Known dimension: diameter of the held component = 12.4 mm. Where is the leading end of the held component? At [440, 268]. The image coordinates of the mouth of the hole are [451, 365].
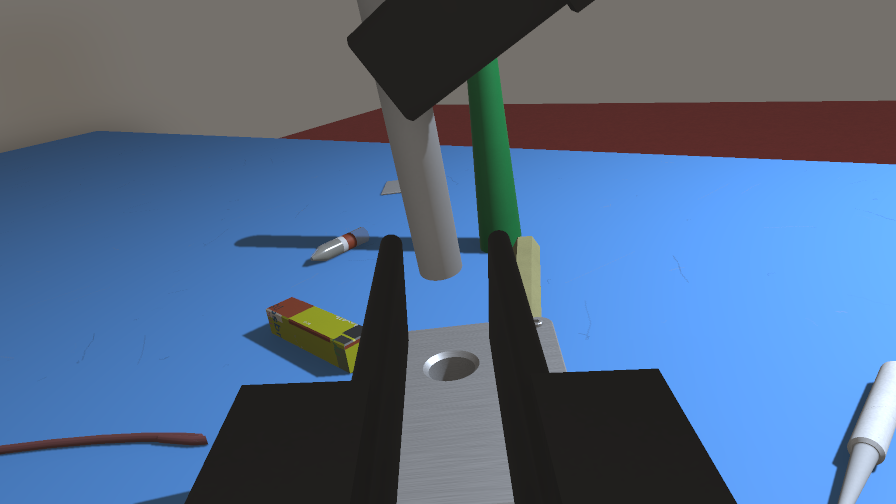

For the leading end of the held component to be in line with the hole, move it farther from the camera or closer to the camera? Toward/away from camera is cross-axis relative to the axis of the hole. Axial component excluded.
closer
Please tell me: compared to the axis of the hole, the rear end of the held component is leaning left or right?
left
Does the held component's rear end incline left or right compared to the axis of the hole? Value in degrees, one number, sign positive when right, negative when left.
-3
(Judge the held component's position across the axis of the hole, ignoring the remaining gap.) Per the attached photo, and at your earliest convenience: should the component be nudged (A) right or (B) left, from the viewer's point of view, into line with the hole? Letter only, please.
B
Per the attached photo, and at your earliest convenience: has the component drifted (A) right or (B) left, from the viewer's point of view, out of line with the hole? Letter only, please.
A
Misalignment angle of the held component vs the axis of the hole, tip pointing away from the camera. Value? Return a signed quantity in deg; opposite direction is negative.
9
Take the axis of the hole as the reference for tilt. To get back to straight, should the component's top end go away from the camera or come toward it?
Away
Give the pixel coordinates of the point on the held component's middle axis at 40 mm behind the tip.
[413, 137]
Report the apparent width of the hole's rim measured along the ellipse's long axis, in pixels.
47 px
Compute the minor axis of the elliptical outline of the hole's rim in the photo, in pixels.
25 px
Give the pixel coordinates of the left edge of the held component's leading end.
[419, 272]
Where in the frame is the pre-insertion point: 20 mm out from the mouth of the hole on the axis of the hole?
[442, 305]
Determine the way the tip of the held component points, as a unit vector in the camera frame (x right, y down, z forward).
[0.17, 0.84, 0.51]
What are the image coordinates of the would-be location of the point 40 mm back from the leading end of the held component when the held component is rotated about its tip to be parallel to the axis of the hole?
[420, 129]
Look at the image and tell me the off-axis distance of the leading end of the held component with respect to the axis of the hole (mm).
2.5 mm
